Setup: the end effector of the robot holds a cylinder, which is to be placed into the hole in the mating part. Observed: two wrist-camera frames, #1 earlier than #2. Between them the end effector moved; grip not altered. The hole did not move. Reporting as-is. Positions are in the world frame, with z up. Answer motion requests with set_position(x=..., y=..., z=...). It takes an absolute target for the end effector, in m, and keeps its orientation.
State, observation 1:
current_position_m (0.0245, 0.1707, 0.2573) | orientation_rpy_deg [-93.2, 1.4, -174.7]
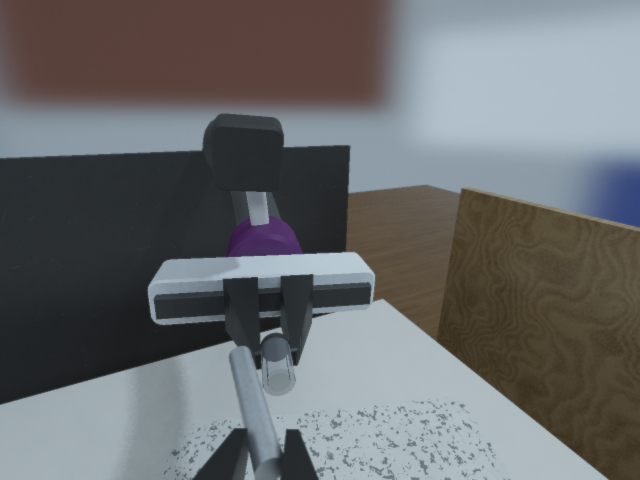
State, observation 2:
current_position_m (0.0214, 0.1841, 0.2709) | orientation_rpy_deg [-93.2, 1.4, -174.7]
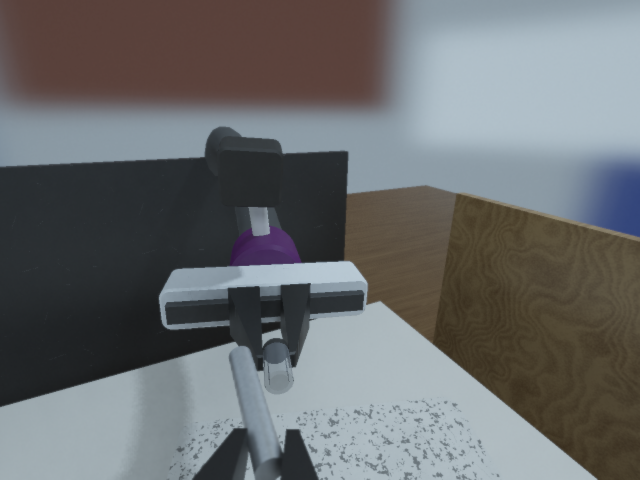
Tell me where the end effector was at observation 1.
(0.0245, 0.1707, 0.2573)
